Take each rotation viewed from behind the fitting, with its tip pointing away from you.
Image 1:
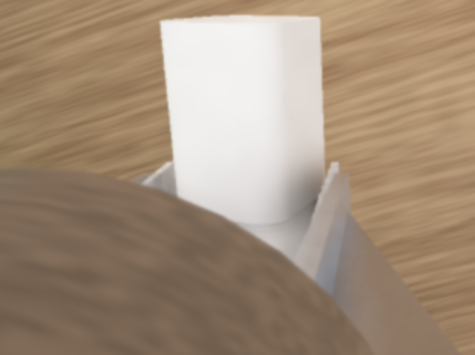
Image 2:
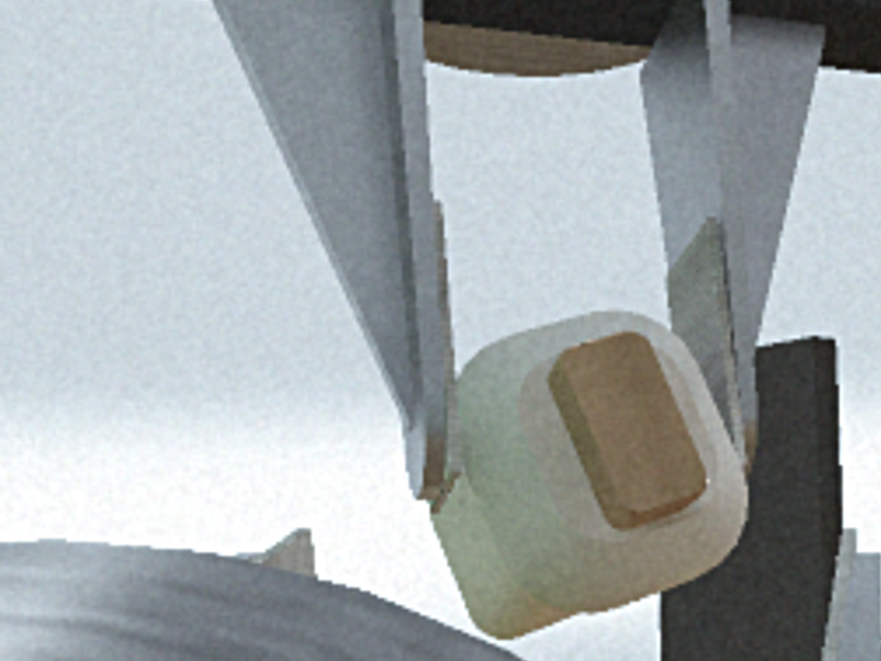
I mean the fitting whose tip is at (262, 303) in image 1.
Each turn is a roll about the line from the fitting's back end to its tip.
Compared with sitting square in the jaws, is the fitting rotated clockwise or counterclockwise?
Clockwise

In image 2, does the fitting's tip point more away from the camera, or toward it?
Toward
